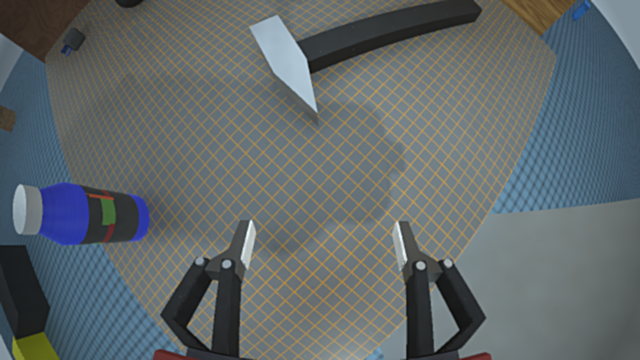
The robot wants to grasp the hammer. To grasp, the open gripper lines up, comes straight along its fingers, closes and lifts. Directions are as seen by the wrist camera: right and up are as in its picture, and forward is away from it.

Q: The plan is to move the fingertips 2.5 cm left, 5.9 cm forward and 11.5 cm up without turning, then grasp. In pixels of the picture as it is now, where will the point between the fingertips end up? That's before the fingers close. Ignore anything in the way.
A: (293, 73)

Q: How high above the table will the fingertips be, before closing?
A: 1.1 cm

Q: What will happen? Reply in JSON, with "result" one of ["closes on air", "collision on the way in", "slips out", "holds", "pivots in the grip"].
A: {"result": "holds"}

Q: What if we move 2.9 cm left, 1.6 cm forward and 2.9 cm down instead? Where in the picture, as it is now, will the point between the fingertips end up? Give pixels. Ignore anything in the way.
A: (279, 266)
